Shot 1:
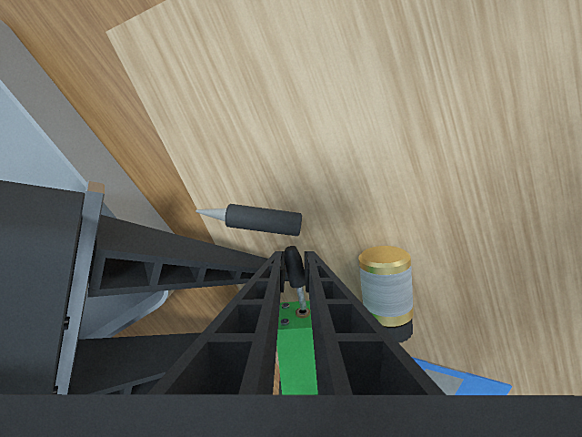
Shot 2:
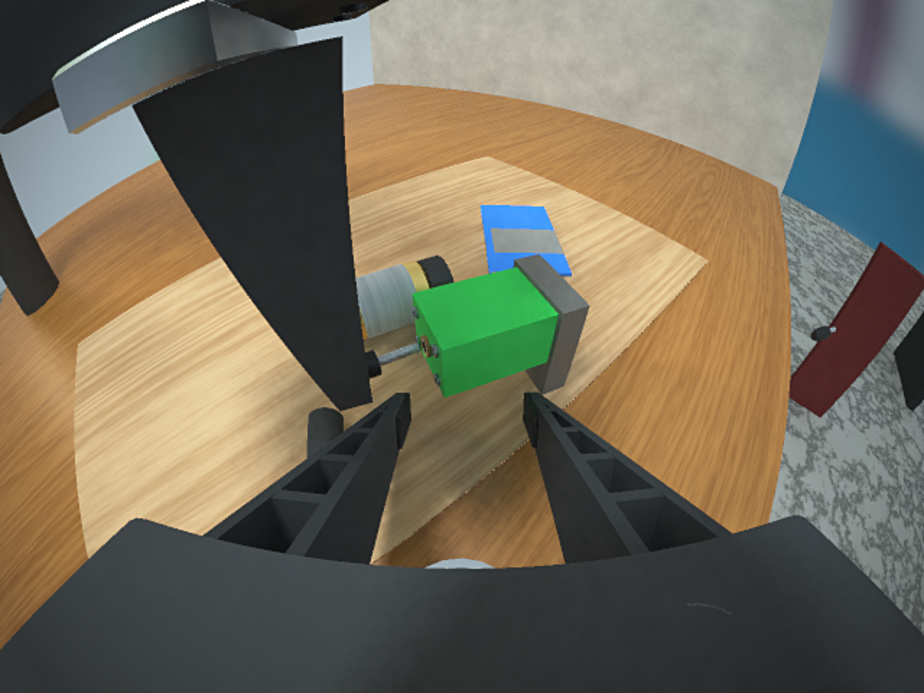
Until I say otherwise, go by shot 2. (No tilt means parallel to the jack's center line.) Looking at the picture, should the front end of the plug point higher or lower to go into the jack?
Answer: lower

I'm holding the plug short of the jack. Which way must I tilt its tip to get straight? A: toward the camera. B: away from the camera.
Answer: A

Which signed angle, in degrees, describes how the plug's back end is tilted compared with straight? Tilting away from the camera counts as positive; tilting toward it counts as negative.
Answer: -7°

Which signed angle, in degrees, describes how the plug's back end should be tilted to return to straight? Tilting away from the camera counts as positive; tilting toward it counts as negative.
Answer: +7°
